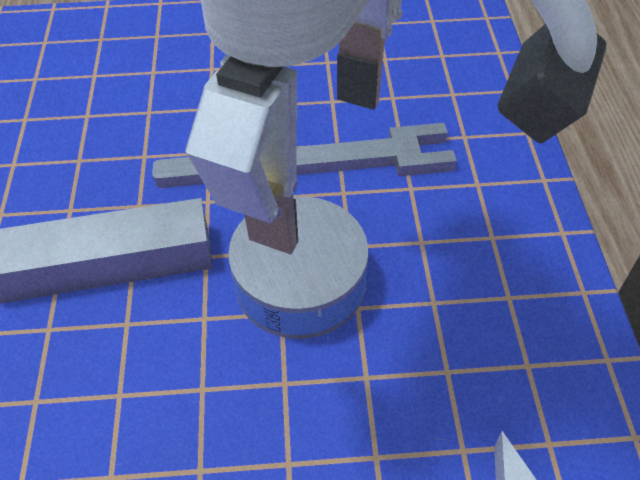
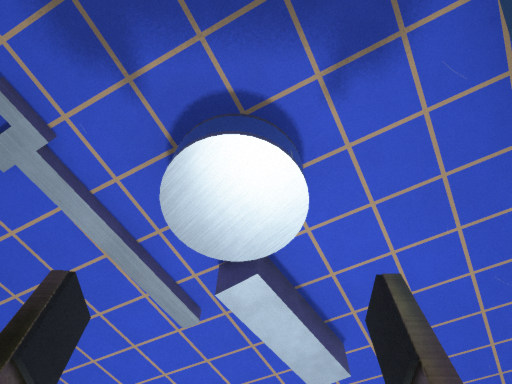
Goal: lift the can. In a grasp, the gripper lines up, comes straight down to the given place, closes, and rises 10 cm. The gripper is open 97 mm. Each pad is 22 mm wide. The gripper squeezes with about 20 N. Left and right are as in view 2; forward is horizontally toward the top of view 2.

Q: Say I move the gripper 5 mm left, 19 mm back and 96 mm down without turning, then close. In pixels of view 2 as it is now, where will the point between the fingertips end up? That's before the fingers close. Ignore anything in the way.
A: [232, 198]

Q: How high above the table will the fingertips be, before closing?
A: 23 mm

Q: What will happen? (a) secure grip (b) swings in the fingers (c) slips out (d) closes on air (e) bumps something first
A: a
